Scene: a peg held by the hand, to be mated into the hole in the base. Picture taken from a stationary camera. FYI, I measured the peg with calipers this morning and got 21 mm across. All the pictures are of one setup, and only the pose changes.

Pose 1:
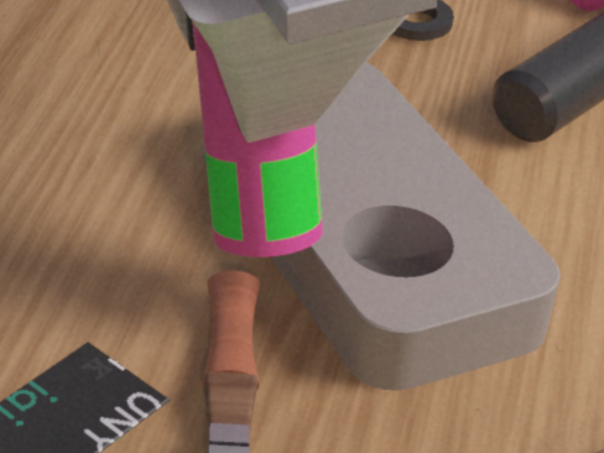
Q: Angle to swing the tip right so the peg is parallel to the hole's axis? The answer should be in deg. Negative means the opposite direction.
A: -9
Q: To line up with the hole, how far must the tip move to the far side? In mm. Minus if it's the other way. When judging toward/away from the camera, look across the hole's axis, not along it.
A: 8
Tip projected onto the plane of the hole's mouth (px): (266,251)

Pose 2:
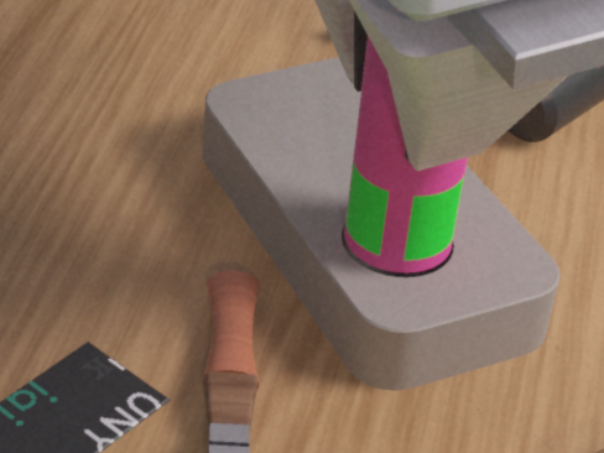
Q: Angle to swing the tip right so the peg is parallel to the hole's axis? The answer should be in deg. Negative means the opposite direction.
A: 0
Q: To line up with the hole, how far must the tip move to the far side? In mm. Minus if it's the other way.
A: 0
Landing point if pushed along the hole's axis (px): (397,240)

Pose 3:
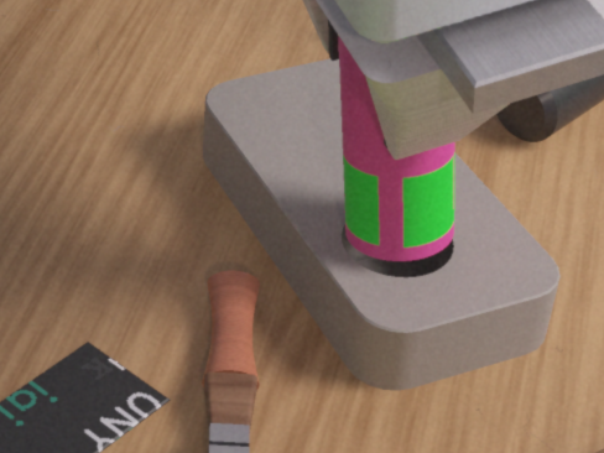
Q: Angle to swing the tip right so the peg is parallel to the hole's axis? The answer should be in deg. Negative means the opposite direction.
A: -8
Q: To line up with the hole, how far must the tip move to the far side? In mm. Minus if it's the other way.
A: 0
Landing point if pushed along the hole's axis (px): (398,240)
